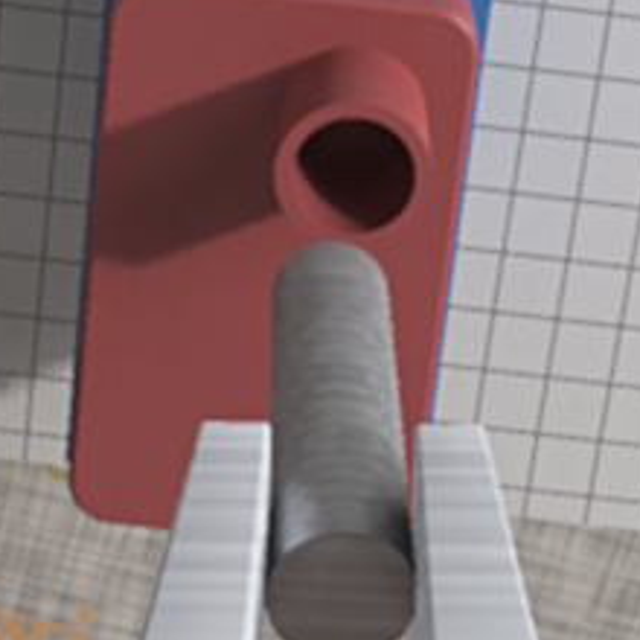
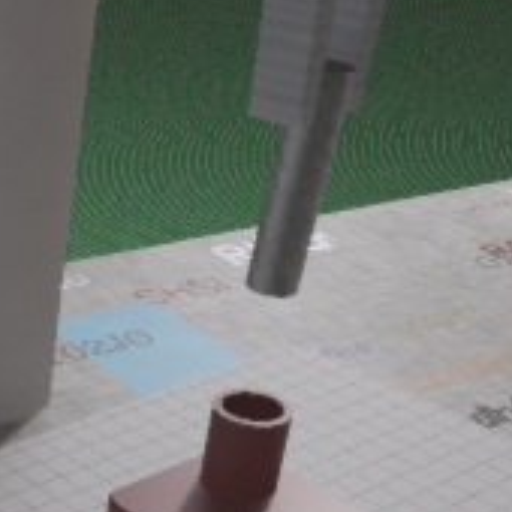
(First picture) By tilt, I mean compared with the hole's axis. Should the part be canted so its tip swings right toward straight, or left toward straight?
Right
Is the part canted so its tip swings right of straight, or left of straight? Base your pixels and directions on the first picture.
Left
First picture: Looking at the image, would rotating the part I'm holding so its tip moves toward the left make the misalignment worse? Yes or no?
Yes
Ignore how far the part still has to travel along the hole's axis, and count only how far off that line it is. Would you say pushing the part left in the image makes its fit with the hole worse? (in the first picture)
Yes
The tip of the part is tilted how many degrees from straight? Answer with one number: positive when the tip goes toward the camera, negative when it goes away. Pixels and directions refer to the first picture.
+2°
